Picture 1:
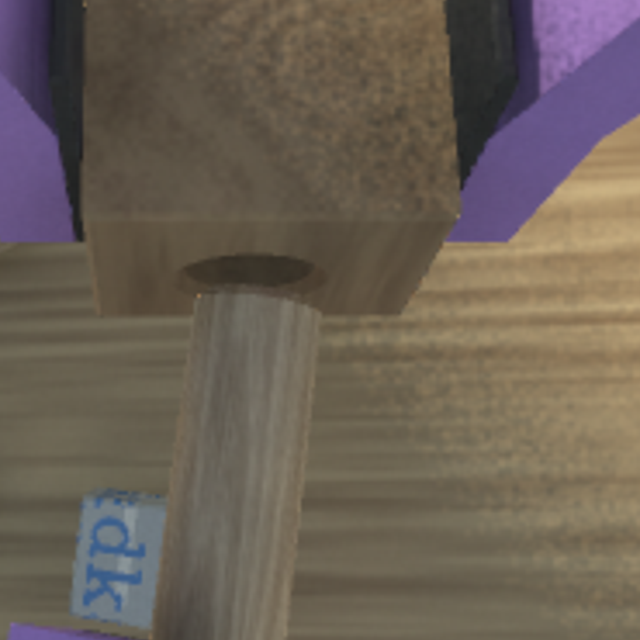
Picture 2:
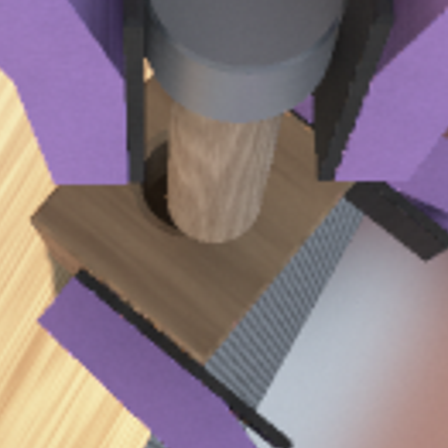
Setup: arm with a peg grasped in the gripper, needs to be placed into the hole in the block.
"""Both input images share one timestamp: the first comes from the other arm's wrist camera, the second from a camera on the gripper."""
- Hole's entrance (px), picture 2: (189, 180)
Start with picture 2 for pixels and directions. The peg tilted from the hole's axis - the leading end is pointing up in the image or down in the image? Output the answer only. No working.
Down
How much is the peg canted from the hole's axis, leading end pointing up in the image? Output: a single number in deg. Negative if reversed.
-10
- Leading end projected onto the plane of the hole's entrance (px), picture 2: (212, 204)
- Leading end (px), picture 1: (259, 297)
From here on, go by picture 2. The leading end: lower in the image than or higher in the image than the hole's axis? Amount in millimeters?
Lower, 3.5 mm
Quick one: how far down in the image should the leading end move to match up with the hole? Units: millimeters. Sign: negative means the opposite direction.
-3.5
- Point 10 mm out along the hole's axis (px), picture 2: (191, 167)
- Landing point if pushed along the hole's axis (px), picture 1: (258, 265)
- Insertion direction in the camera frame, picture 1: [0.00, -0.94, 0.35]
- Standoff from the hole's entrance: 3.4 mm
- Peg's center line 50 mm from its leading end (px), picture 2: (236, 42)
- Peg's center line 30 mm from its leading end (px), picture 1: (222, 598)
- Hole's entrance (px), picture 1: (249, 280)
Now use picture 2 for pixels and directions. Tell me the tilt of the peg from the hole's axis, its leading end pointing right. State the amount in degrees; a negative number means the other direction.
0
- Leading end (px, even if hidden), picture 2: (213, 200)
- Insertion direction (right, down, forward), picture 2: [0.04, 0.17, 0.98]
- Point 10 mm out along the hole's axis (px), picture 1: (251, 371)
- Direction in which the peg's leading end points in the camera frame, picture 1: [0.14, -0.96, 0.25]
